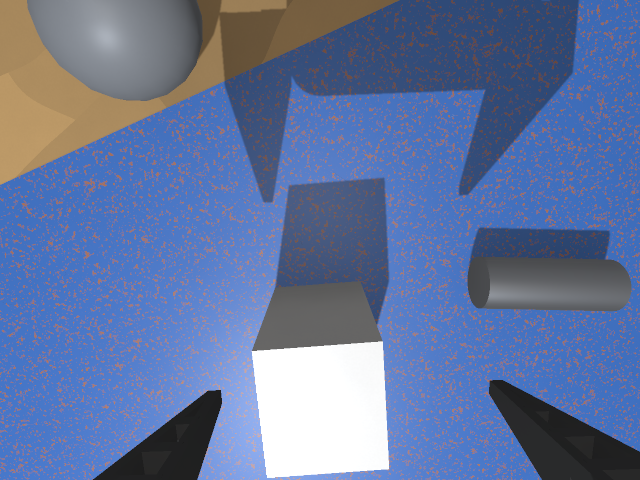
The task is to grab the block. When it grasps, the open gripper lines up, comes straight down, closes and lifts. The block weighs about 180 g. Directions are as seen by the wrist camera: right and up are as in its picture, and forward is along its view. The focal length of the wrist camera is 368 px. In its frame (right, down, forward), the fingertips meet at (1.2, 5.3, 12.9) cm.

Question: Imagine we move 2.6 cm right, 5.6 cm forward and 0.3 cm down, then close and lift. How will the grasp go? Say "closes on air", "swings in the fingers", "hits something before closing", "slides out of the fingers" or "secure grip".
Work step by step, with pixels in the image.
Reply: Open fingertips: (303, 356) and (490, 349)
Their height above the table: 3.0 cm
Way in: a finger hits the block at (287, 420).
Answer: hits something before closing

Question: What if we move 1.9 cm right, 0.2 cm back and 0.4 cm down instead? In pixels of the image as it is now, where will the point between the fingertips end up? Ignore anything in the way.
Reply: (409, 406)

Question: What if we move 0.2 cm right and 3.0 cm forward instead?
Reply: (352, 363)

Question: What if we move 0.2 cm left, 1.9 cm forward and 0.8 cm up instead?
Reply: (346, 351)

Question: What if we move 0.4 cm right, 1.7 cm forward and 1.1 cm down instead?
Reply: (360, 402)

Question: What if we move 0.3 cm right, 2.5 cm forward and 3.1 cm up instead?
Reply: (356, 294)

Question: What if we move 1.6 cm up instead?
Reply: (355, 347)

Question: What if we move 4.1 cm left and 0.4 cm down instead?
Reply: (238, 402)

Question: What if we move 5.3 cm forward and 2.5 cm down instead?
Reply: (345, 397)
